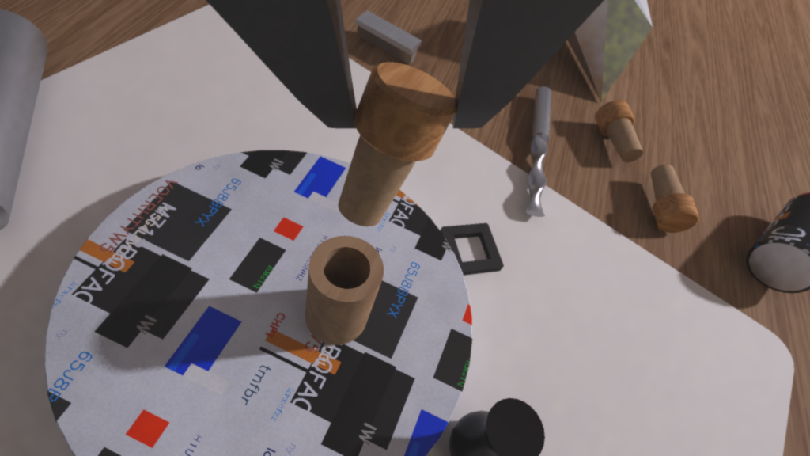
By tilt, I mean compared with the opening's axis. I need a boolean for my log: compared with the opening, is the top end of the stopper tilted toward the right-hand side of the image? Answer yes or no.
yes
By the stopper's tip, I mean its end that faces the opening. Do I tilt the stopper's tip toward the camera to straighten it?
No.
